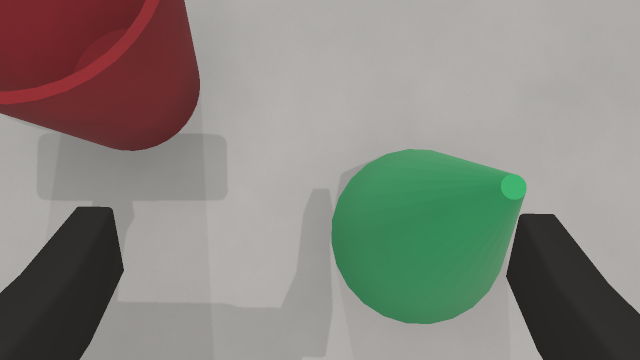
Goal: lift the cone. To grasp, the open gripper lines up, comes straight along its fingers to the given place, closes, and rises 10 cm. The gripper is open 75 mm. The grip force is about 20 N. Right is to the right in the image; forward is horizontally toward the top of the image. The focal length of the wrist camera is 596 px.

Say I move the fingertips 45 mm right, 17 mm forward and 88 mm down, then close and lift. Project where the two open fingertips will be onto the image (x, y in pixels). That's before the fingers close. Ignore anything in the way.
(337, 208) and (557, 212)

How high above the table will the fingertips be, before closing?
61 mm

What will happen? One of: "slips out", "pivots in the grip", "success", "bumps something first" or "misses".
success

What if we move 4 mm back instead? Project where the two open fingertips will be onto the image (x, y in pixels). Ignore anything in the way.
(117, 260) and (513, 266)

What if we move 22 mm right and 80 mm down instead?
(267, 259) and (499, 263)

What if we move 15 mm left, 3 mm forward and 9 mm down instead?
(60, 231) and (423, 237)
